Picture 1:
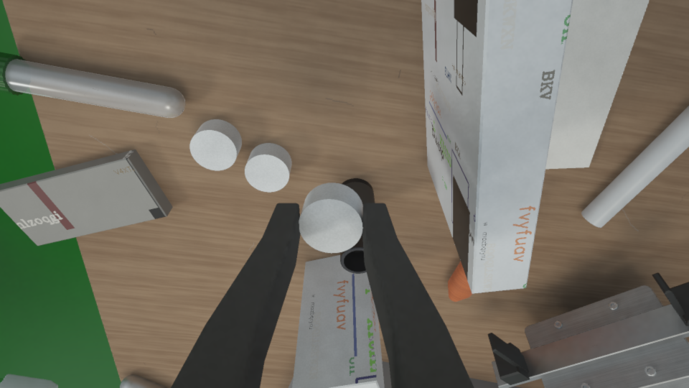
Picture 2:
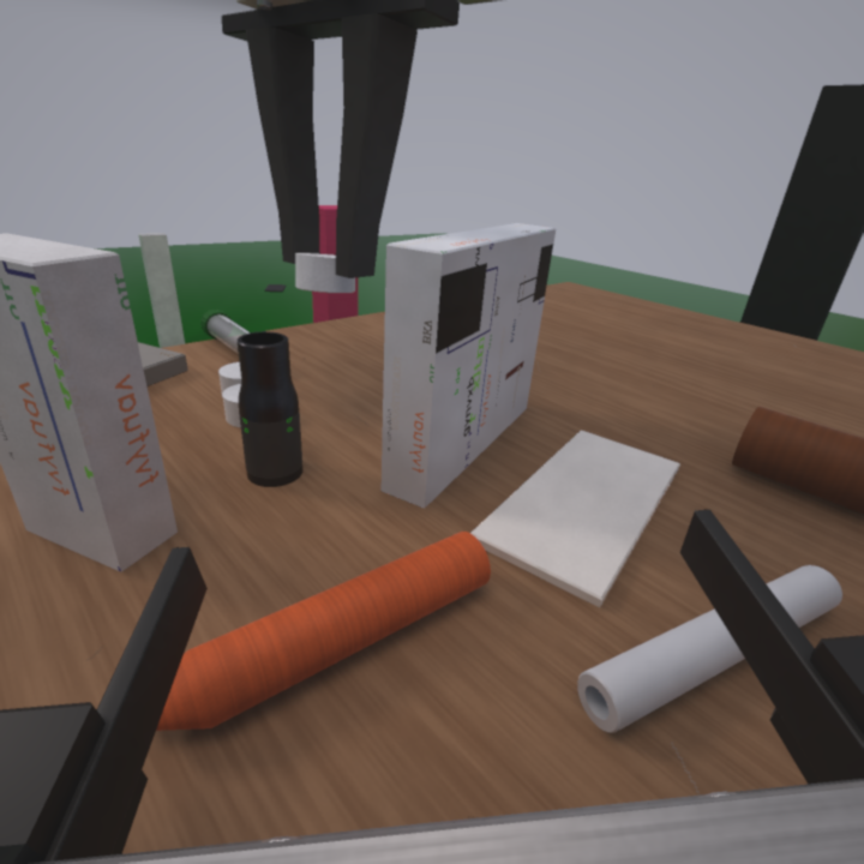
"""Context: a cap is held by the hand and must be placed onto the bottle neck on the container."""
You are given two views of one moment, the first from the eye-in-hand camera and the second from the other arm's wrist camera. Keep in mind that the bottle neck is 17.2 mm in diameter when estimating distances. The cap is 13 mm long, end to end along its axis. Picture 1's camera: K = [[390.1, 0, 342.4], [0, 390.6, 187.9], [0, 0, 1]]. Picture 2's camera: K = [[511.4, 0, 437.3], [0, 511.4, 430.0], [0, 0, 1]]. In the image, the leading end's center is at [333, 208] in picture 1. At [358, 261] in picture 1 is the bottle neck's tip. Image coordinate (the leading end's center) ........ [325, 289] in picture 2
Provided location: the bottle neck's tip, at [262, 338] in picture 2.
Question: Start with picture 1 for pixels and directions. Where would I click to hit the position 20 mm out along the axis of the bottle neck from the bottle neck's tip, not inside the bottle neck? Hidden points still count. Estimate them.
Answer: [360, 295]
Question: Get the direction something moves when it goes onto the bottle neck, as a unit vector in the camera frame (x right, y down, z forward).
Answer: [0.00, -0.57, 0.82]
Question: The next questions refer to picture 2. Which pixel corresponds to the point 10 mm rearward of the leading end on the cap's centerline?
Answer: [326, 263]
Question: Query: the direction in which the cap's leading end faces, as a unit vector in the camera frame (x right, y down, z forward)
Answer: [-0.09, 0.93, 0.35]
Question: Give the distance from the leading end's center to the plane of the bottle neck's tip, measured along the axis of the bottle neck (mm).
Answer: 9.8 mm
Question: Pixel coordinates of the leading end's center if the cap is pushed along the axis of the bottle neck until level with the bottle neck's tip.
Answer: [326, 313]
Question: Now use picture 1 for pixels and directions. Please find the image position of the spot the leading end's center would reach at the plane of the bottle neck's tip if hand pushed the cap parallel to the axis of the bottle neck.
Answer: [333, 194]
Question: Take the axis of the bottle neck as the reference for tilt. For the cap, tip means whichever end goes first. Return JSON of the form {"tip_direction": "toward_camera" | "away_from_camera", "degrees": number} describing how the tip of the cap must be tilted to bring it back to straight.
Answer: {"tip_direction": "toward_camera", "degrees": 7}
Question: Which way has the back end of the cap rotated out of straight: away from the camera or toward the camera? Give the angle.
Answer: Toward the camera, 7°
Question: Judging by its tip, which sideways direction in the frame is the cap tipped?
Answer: Right
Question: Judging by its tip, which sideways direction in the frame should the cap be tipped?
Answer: Left
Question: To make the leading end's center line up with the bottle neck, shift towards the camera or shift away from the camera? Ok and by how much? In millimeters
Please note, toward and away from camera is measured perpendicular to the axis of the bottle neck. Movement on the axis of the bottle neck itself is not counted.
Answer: Away, 38.6 mm
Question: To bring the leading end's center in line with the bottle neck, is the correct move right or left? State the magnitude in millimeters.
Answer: Right, 10.4 mm
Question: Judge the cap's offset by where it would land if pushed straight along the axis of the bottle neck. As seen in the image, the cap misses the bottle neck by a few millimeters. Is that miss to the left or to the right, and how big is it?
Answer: To the left, 10.4 mm
